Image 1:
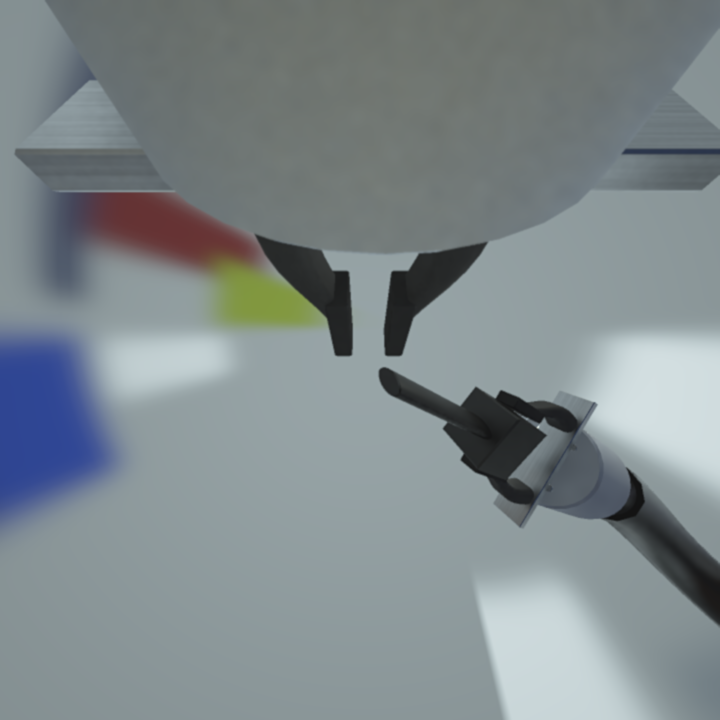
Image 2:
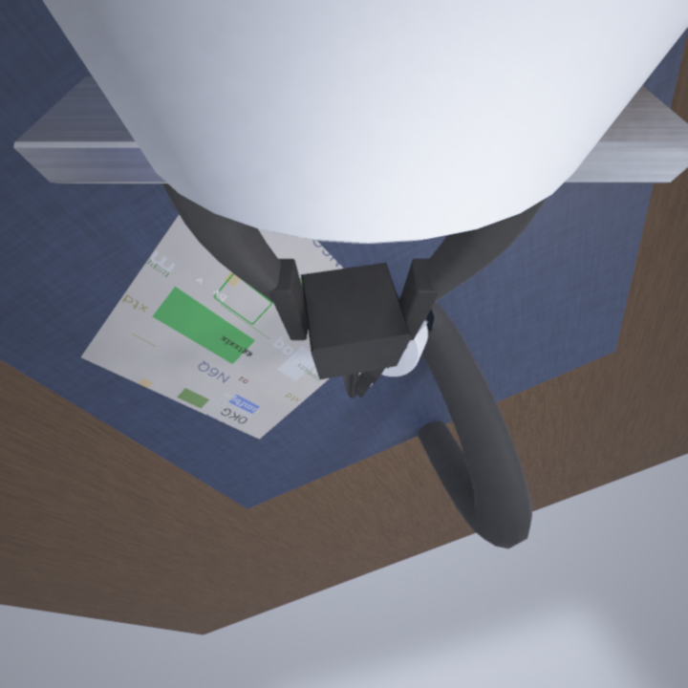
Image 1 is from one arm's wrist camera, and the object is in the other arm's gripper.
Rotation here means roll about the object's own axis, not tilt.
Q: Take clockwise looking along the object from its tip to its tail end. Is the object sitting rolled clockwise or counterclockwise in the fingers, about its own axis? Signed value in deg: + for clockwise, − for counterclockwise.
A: 11

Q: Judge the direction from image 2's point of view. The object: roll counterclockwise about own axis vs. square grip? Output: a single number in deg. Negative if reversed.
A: 11

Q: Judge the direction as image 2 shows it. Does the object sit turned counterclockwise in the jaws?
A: yes
